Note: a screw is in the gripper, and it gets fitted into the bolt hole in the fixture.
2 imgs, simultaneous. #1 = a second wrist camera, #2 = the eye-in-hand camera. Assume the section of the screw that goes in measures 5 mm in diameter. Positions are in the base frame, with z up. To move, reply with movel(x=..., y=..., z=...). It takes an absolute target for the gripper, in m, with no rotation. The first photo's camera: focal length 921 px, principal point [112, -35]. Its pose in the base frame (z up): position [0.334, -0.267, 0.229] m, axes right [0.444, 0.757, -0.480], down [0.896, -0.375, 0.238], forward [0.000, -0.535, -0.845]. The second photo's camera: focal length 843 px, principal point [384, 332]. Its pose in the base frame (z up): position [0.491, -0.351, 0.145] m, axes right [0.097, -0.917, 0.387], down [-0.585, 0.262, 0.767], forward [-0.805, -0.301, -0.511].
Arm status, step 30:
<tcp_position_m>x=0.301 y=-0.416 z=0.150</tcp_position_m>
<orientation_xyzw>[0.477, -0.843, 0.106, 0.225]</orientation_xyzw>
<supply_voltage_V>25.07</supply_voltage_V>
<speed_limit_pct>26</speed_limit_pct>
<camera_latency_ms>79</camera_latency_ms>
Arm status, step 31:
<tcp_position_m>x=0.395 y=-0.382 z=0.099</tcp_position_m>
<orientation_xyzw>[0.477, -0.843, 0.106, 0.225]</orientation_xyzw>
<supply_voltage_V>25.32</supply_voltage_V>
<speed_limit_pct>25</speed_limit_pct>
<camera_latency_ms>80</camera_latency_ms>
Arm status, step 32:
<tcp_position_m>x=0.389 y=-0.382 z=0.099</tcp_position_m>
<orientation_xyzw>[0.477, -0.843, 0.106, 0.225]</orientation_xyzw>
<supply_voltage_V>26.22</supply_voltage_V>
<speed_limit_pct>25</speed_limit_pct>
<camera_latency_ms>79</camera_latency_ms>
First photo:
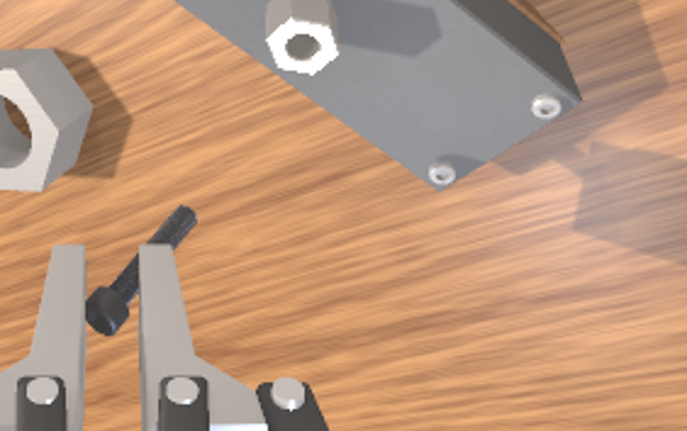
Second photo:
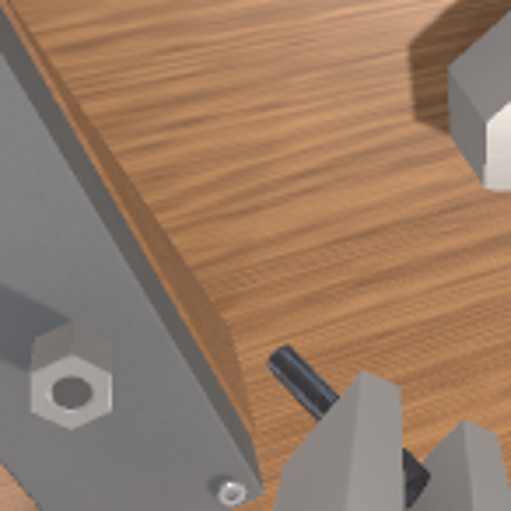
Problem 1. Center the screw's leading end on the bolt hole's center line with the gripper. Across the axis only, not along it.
movel(x=0.377, y=-0.349, z=0.100)
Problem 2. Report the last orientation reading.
[0.477, -0.843, 0.106, 0.225]
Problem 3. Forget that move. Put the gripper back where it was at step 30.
movel(x=0.301, y=-0.416, z=0.150)
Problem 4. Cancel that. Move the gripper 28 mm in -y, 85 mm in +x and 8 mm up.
movel(x=0.474, y=-0.410, z=0.107)
